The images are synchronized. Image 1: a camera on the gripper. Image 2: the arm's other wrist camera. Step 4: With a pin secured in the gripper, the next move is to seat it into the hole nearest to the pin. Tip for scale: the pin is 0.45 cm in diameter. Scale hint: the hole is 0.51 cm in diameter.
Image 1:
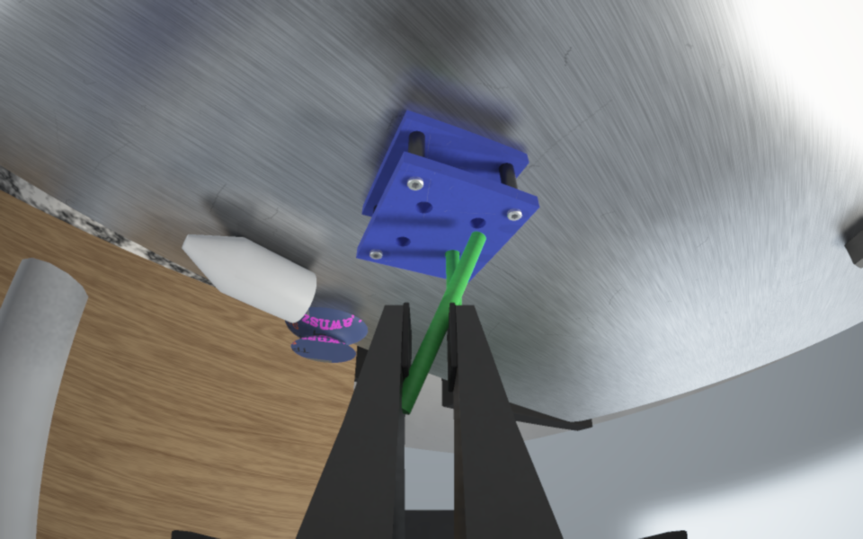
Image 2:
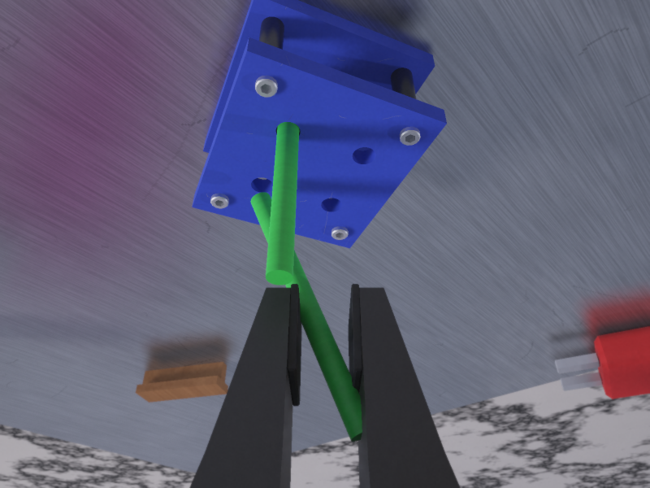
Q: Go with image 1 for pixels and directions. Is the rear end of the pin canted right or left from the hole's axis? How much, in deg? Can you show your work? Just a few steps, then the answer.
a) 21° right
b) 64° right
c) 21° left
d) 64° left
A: Leading end at [478, 236]
50 mm back along its center line: [410, 389]
If it were straight, that would be at [490, 405]
The difference has a component of 78.0 px left
At about 4.28 px/mm, that's 78.0 / 4.28 = 18.2 mm
Its rear end leans asin(18.2 / 50) = 21° that way, so its leading end points right
Final answer: c
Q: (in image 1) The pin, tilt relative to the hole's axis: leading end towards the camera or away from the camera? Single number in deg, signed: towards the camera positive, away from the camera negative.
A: -6
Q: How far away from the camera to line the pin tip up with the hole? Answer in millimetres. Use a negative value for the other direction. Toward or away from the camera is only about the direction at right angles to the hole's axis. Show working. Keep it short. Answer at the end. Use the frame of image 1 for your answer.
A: Image 1: leading end at [478, 236], hole at [477, 223]
Image 2: leading end at [260, 199], hole at [262, 185]
Let g be the gap along the axis, d the offset away from image 1's camera, and s the offset to the right in image 1
s ≈ -0.1 mm
In image 1 it looks 4.0 mm out along the axis: 0.77 g + 0.64 d = 4.0
In image 2 it looks 3.2 mm out along the axis: 0.73 g - 0.65 d + 0.21 s = 3.2
Solving: g = 4.8 mm, d = 0.5 mm
Final answer: -0.5
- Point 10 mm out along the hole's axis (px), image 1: [480, 250]
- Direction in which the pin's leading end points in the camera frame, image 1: [0.38, -0.75, 0.54]
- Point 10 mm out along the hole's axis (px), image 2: [258, 218]
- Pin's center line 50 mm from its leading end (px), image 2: [350, 405]
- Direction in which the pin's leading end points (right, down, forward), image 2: [-0.38, -0.76, 0.53]
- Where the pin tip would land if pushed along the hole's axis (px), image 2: [262, 183]
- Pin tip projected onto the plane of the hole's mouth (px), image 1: [477, 224]
